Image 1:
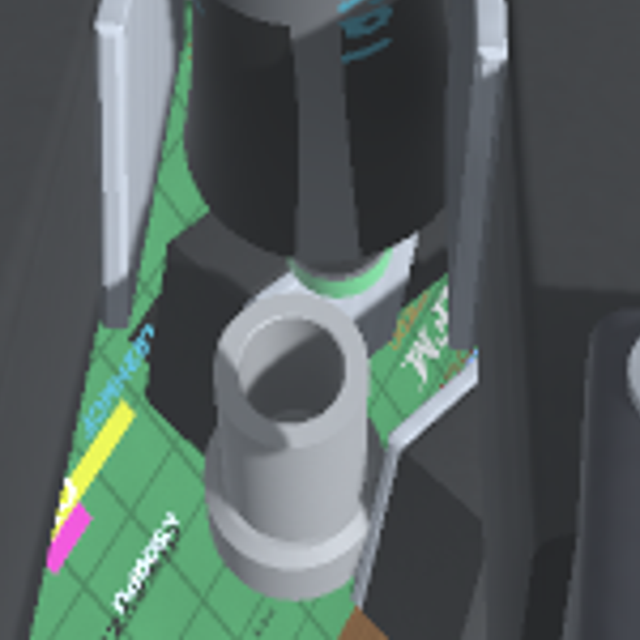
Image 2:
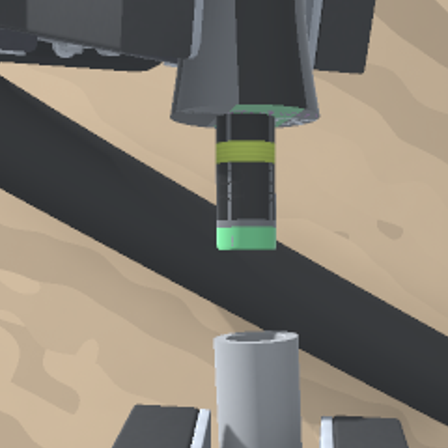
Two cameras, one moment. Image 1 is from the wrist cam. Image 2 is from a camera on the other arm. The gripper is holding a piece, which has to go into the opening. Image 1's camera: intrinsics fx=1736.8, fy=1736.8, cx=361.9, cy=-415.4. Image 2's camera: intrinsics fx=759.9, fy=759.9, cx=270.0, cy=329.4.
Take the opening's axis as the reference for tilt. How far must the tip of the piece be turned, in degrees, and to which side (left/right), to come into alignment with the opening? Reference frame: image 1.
2.4 degrees, left
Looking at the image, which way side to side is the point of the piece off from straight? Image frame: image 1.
Right
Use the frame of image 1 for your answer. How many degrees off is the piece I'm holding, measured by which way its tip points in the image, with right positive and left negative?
2.4°
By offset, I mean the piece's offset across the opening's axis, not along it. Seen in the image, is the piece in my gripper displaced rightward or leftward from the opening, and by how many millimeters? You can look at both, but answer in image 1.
Rightward, 3 mm
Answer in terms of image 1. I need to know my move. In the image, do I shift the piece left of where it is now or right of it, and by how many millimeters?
Left of it, 3 mm
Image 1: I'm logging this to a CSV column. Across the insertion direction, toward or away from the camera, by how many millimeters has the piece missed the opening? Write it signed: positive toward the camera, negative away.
-3
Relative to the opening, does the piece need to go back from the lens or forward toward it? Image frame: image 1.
Forward toward the lens, 3 mm.
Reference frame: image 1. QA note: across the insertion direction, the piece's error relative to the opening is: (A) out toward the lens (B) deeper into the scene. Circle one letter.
B
